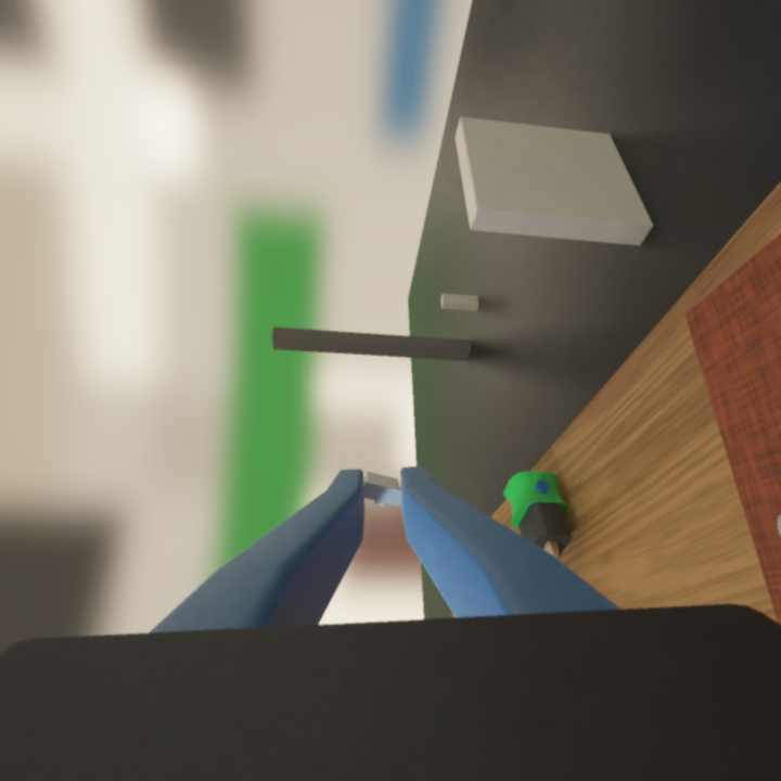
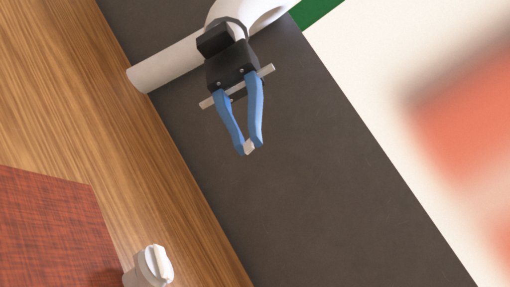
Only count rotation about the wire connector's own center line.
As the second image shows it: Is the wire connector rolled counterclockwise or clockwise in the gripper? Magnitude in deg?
counterclockwise, 17 degrees
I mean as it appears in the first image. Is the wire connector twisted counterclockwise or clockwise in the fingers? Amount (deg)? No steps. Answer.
clockwise, 17 degrees
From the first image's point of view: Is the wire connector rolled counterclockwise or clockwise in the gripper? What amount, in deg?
clockwise, 17 degrees
